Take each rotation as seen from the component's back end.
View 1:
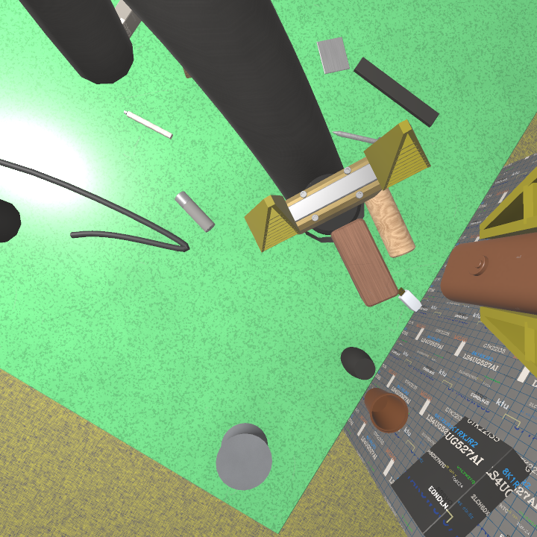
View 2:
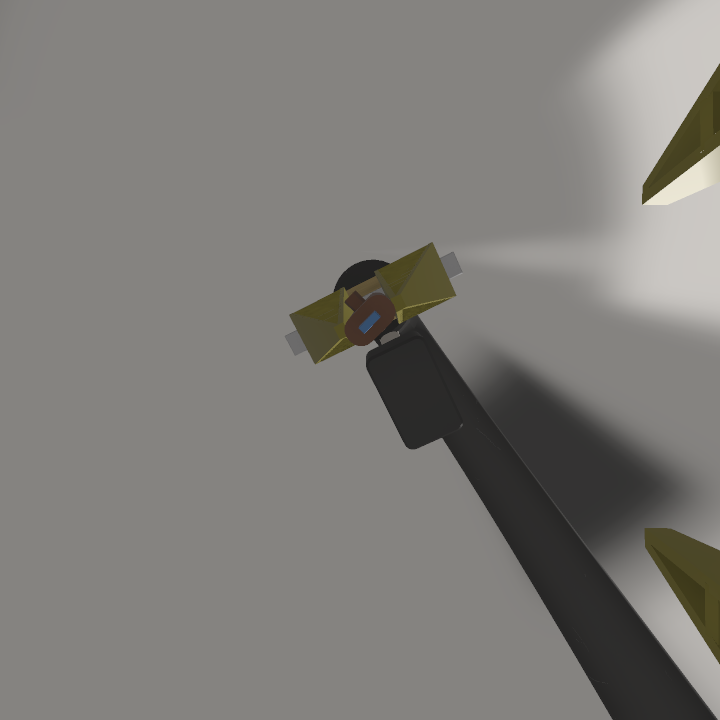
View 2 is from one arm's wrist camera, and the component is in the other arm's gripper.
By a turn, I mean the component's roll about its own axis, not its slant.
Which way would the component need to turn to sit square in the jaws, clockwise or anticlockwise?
anticlockwise
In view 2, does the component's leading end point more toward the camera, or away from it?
toward
